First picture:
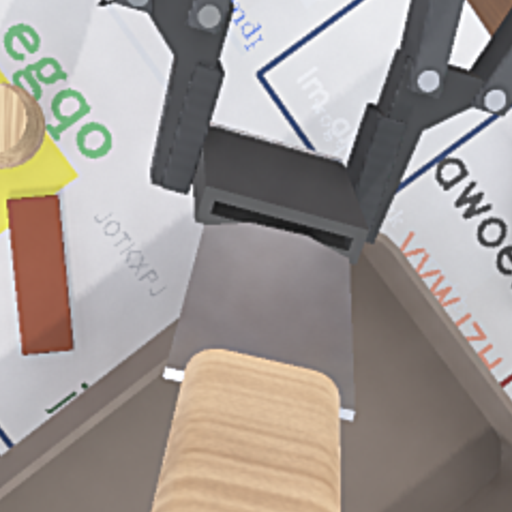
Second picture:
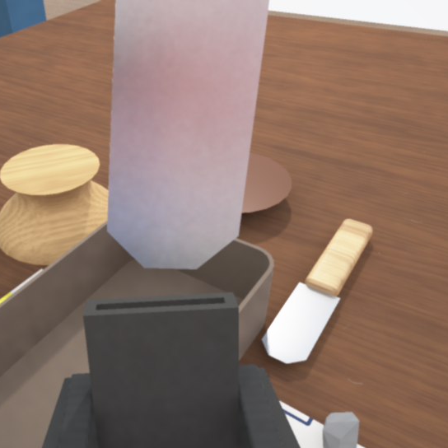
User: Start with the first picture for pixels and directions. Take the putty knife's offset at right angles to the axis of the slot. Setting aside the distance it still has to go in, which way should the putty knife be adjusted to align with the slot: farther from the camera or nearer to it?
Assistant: Farther
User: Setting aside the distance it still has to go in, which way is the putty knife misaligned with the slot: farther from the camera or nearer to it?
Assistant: Nearer
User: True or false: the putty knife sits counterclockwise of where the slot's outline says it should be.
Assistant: True.
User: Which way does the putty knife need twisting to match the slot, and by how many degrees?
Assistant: Clockwise, 5°
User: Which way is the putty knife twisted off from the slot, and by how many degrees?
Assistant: Counterclockwise, 5°
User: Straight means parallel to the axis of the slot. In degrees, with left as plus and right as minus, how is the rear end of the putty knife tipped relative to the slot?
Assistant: +6°
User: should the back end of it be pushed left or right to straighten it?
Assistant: right
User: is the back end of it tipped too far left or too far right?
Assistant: left
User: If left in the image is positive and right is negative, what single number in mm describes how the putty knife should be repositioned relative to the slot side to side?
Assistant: -1 mm
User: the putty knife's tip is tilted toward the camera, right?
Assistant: no
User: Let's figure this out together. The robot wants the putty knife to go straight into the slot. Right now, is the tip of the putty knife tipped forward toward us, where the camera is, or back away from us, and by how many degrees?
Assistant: Back away from us, 3 degrees.
